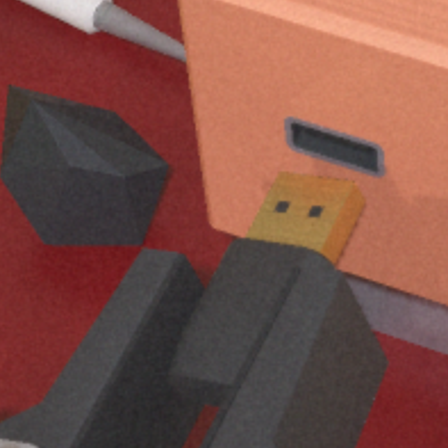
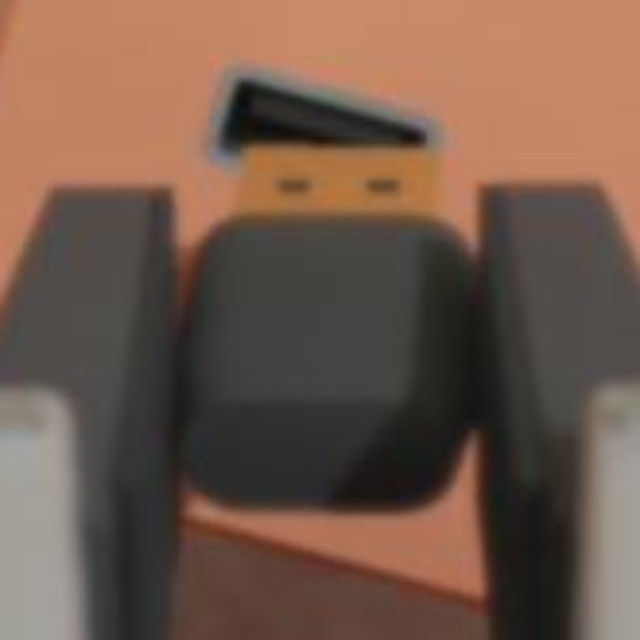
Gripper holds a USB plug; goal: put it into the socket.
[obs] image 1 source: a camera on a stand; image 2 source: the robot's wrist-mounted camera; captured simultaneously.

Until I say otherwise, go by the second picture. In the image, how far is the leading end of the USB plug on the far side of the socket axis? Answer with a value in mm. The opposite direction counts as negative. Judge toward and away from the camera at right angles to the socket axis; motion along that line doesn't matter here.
0

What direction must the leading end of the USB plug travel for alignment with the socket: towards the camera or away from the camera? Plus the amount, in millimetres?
0 mm

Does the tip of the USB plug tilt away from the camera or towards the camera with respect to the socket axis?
towards

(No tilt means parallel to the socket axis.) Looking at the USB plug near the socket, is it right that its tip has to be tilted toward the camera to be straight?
No

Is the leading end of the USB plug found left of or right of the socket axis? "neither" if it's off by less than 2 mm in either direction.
neither

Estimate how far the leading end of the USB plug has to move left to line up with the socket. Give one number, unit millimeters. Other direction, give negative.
1

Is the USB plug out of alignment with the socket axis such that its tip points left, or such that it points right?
right

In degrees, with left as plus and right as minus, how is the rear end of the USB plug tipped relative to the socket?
+2.0°

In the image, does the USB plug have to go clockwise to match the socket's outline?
Yes.

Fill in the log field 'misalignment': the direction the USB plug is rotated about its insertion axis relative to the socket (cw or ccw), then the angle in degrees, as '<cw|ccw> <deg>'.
ccw 17.2
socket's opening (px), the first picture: (334, 147)
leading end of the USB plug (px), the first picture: (323, 185)
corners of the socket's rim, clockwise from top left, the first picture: (290, 121), (377, 148), (378, 173), (293, 146)
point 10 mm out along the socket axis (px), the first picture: (303, 200)
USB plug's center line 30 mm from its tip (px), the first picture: (226, 373)
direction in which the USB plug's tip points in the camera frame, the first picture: [0.39, -0.78, 0.49]
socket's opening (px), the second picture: (322, 141)
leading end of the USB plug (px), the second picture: (342, 179)
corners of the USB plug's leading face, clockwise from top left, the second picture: (242, 145), (441, 146), (440, 214), (244, 212)
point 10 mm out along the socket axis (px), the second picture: (321, 191)
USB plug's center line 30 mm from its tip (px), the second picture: (321, 425)
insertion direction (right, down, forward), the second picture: [0.01, -0.29, 0.96]
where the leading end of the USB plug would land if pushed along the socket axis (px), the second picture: (342, 147)
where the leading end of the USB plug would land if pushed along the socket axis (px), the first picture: (343, 150)
